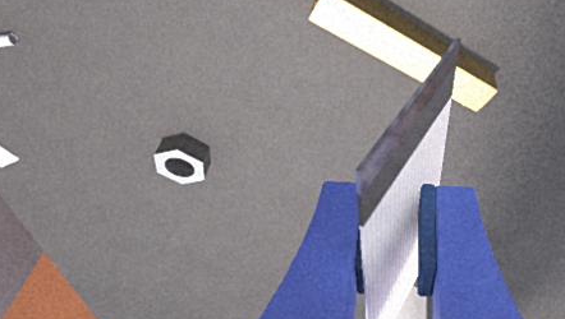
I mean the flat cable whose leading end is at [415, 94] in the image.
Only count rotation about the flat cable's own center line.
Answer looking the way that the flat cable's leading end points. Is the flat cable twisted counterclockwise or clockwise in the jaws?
counterclockwise
